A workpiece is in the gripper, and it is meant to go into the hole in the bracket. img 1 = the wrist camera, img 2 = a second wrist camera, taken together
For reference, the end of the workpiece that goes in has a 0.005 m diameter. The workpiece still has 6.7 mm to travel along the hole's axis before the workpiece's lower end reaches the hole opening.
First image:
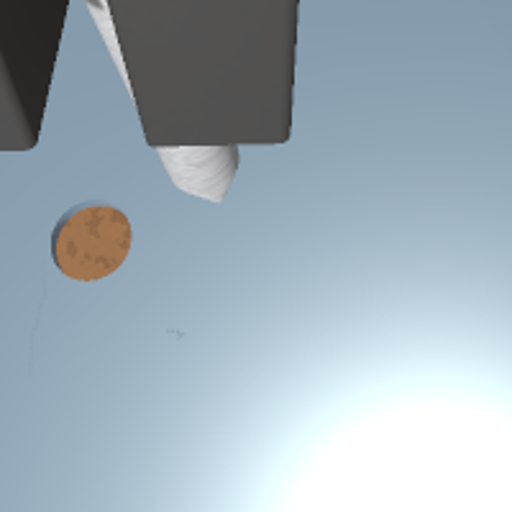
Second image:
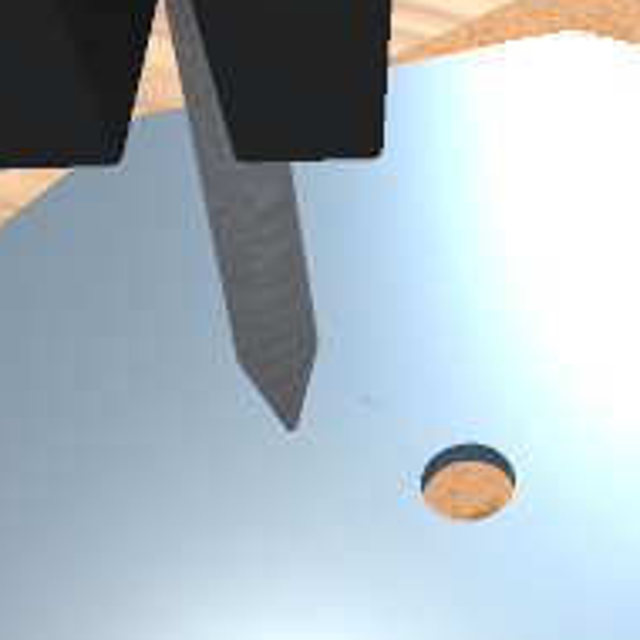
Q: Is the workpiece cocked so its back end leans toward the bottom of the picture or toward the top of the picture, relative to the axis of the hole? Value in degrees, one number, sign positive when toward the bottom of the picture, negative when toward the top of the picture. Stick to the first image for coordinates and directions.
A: -5
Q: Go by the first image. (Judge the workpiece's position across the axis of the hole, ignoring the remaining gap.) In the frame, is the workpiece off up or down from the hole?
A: up
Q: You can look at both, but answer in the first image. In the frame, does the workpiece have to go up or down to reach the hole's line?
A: It has to go down in the frame.
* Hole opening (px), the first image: (91, 239)
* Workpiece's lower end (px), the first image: (218, 198)
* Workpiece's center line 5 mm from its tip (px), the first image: (208, 173)
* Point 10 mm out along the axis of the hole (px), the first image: (57, 207)
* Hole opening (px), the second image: (467, 480)
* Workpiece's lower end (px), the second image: (291, 426)
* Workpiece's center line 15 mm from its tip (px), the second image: (261, 257)
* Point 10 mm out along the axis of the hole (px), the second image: (461, 369)
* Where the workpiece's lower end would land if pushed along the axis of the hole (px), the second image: (301, 500)
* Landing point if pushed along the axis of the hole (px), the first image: (231, 220)
